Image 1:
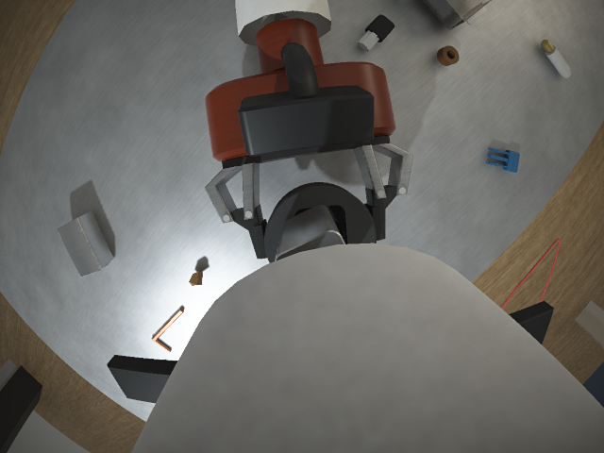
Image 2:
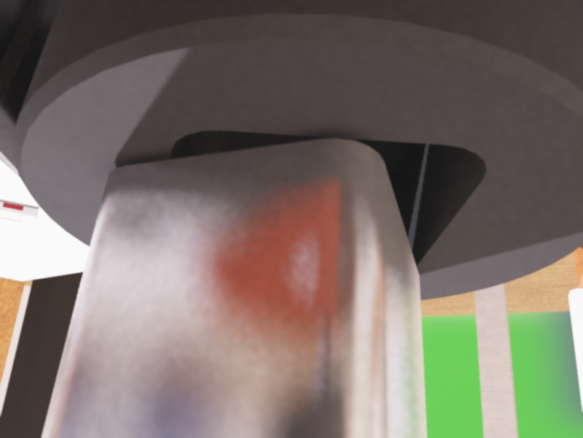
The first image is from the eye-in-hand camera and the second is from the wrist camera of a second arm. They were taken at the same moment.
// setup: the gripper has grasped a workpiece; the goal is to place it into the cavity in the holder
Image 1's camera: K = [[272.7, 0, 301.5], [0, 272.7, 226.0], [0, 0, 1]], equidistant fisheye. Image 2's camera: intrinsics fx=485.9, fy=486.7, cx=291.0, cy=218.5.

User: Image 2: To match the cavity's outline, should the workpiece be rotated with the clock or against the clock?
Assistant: with
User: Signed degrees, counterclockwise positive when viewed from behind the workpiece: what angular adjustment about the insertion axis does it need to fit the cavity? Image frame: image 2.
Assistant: -20
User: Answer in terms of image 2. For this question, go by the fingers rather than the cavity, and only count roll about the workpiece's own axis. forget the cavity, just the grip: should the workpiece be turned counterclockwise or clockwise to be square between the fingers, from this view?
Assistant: clockwise
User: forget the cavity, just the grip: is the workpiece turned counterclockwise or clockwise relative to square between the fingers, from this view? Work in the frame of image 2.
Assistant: counterclockwise
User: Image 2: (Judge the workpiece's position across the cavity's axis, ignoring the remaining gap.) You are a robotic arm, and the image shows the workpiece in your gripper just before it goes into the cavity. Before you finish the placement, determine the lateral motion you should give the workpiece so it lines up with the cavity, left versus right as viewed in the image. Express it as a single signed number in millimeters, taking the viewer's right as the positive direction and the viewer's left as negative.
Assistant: +3.2 mm
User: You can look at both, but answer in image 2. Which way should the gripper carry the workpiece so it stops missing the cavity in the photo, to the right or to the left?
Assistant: It should carry it to the right.
